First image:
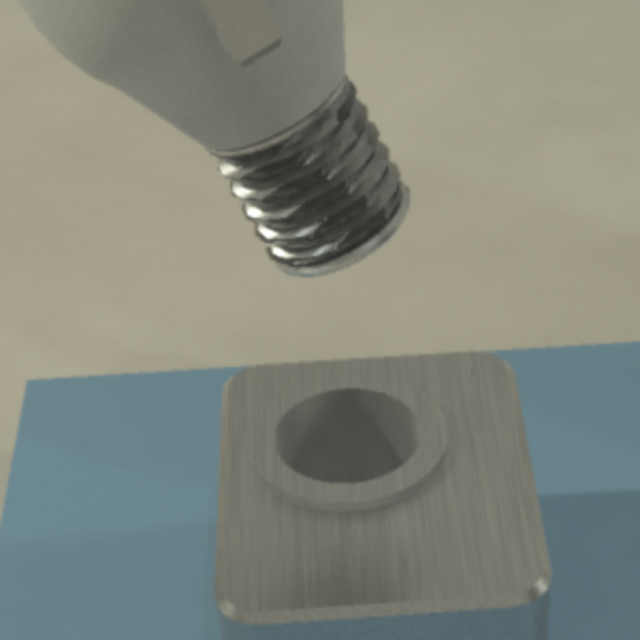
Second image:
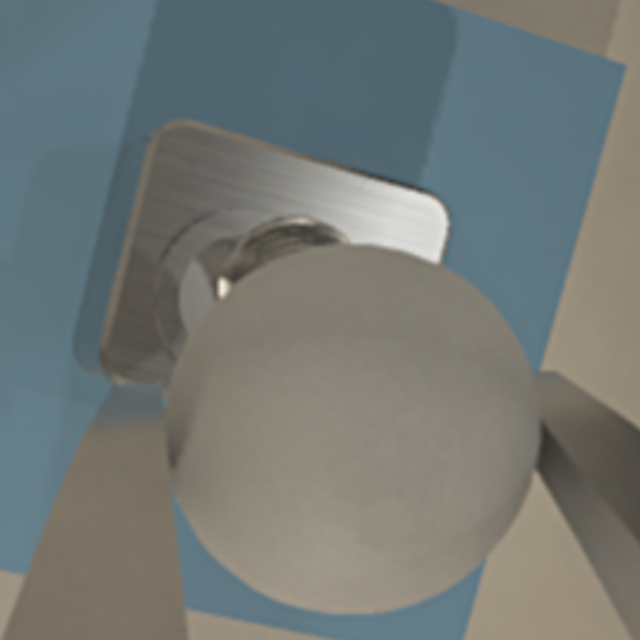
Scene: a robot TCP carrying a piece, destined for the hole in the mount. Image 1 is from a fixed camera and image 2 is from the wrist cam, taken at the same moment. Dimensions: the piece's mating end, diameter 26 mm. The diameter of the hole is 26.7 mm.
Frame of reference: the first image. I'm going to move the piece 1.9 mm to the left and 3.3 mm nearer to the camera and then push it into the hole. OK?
Not yet. Tilt the piece's tail end 22.5 degrees to the right and 3.9 degrees nearer to the camera, pivoting on its leading end. Then make that move, and guide it straight in.
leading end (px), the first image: (343, 231)
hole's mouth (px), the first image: (347, 434)
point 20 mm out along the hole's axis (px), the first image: (341, 346)
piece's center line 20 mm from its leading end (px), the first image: (288, 131)
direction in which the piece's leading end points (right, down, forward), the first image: [0.41, 0.70, 0.59]
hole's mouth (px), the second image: (241, 299)
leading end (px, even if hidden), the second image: (291, 284)
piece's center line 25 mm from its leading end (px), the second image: (312, 339)
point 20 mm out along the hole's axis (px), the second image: (270, 299)
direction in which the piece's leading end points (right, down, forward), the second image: [-0.02, -0.49, 0.87]
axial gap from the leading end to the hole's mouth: 41.3 mm
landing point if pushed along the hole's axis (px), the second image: (229, 286)
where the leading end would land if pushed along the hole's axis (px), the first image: (357, 422)
